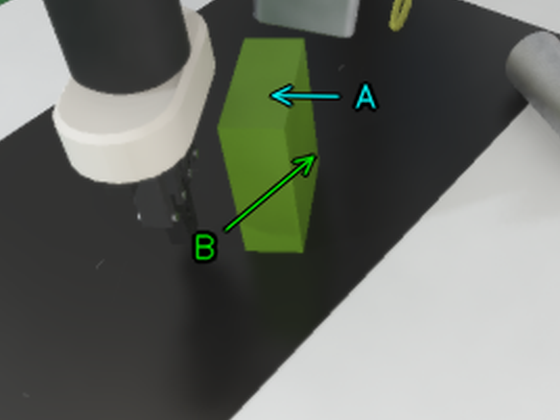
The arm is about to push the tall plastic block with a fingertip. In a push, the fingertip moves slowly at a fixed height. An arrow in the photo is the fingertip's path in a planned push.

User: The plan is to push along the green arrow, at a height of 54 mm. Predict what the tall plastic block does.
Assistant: It slides, and turns counterclockwise by about 30° (seen from above).
